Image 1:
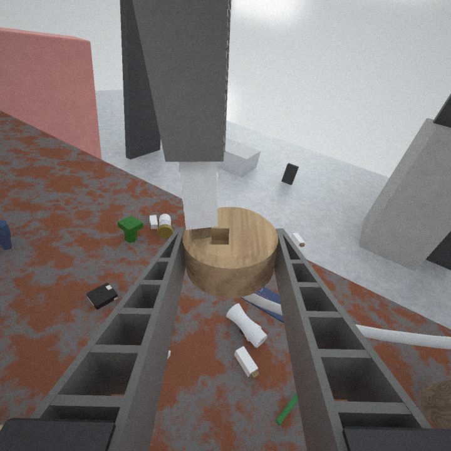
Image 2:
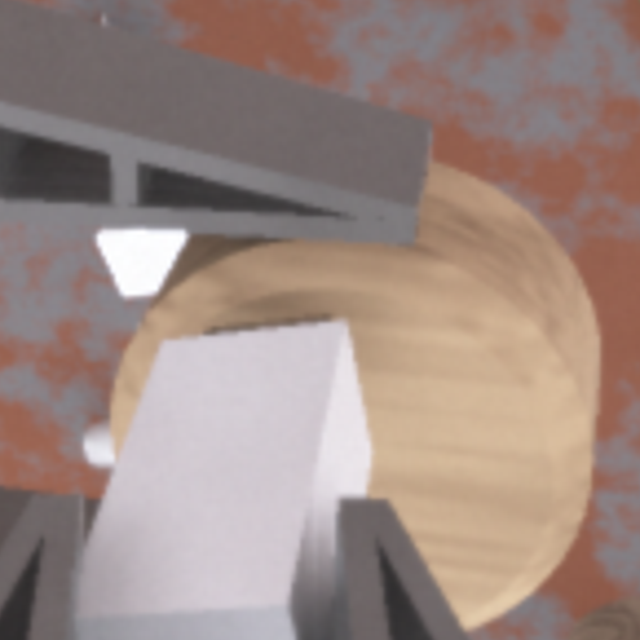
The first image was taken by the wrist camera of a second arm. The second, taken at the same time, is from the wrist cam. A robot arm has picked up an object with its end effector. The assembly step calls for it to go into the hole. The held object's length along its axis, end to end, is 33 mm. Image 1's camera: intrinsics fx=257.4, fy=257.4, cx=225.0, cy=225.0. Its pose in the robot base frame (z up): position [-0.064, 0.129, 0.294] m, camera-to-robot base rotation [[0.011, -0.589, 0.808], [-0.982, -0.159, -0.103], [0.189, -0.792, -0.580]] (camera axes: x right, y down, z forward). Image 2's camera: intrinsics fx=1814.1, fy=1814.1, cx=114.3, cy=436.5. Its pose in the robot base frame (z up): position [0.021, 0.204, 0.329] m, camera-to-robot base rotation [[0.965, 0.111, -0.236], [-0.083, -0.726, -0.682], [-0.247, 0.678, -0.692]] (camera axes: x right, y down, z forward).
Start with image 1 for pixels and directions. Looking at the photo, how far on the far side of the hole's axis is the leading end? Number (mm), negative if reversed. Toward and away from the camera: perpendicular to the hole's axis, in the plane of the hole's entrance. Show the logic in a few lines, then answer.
Image 1: leading end at x=200, y=232, hole at x=219, y=236
Image 2: leading end at x=278, y=356, hole at x=278, y=424
Let g be the gap along the axis, d the offset away from image 1's camera, and s the offset to the right in image 1
s ≈ -6.1 mm
In image 1 it looks 1.4 mm out along the axis: 0.78 g + 0.62 d + 0.03 s = 1.4
In image 2 it looks -1.5 mm across the axis (right is positive): 0.94 d + 0.35 s = -1.5
Solving: g = 1.5 mm, d = 0.7 mm
Final answer: 0.7
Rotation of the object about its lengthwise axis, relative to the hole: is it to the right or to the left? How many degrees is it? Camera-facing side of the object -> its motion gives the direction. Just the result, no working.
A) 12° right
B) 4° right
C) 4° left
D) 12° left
A
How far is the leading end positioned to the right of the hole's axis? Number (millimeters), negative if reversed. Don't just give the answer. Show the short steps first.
Leading end at x=200, y=232, hole at x=219, y=236
Gap along the axis ≈ 1.5 mm
Pushed straight in, it lands at x=201, y=235
Its miss has a component of 18.4 px to the left
Scale that way ≈ 3.04 px/mm
Offset = 18.4 / 3.04 = 6.1 mm
Final answer: -6.1
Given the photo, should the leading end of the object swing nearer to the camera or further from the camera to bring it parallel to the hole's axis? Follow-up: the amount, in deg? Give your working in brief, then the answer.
If it were straight, the object would be seen about 53° from end-on
It's seen about 56° from end-on
Its back end leans 56 - 53 = 3° further from the camera, so its leading end points nearer to the camera
Final answer: Further, 3°
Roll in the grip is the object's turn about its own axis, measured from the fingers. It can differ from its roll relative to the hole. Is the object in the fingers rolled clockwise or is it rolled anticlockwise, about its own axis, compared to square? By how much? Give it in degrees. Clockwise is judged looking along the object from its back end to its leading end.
Anticlockwise, 12°
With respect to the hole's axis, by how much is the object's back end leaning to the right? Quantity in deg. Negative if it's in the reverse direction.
0
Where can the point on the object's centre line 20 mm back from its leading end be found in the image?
x=196, y=174
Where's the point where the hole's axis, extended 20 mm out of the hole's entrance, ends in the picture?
x=218, y=180
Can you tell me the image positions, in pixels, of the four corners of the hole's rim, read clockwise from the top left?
x=211, y=228, x=229, y=228, x=228, y=244, x=209, y=244
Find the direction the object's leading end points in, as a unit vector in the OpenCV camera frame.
[0.01, 0.84, 0.54]
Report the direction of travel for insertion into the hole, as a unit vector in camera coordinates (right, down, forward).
[0.00, 0.81, 0.59]
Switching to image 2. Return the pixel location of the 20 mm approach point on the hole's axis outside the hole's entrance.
x=214, y=604
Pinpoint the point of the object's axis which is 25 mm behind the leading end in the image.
x=217, y=588
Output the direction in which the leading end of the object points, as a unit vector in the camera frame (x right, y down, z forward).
[0.20, -0.53, 0.82]
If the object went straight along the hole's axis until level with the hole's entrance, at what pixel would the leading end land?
x=282, y=344
